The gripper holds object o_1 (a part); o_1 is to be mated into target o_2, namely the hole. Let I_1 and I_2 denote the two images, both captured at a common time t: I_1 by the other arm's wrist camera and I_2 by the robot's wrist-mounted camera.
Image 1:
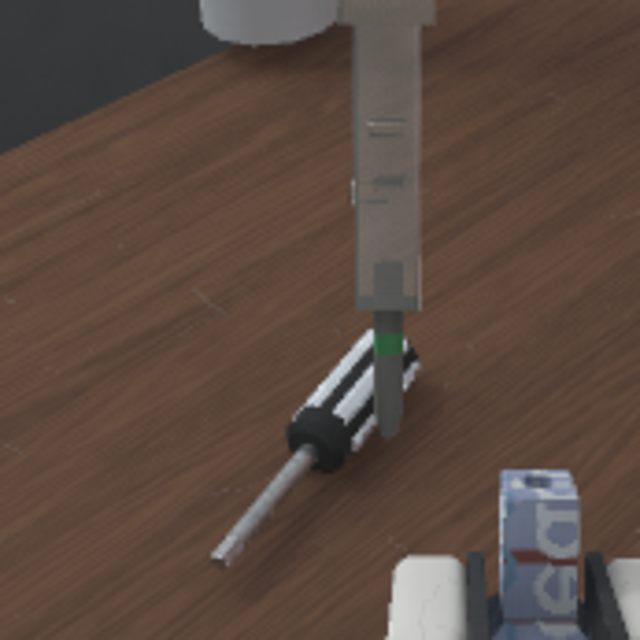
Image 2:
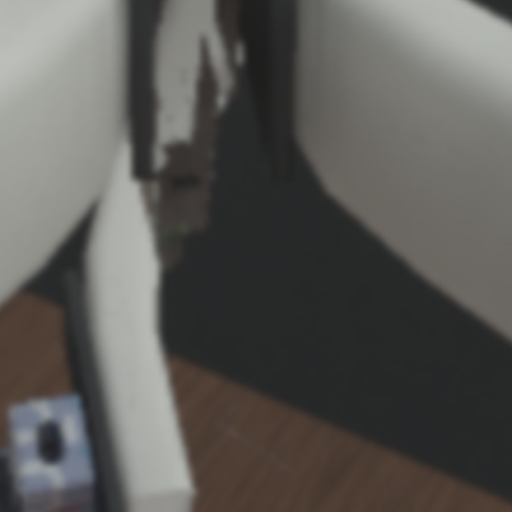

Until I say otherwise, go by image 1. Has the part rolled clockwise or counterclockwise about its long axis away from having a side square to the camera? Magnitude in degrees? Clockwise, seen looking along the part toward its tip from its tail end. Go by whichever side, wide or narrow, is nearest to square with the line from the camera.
Hard to tell from this view: somewhere between 15° clockwise and 22° counterclockwise. I'd look again from closer, or from another side.
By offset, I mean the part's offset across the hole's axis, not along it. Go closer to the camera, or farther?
Farther.
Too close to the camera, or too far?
Too close.
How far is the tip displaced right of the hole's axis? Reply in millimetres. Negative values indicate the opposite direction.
-12.6
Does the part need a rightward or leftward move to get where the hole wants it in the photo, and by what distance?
Rightward, 12.6 mm
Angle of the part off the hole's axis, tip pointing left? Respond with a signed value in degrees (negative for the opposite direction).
0
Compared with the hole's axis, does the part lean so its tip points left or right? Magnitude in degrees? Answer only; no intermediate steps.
0°
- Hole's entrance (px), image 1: [538, 481]
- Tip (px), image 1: [388, 434]
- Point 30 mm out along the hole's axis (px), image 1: [543, 139]
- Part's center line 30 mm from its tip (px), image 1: [387, 51]
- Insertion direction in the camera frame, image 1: [0.00, 0.98, 0.18]
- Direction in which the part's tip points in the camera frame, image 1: [0.00, 0.98, 0.19]
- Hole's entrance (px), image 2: [50, 442]
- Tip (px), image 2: [165, 258]
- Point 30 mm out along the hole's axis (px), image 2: [51, 285]
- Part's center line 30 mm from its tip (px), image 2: [180, 75]
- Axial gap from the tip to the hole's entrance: 7.4 mm
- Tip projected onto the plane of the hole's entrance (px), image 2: [161, 295]
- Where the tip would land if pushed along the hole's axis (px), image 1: [388, 523]
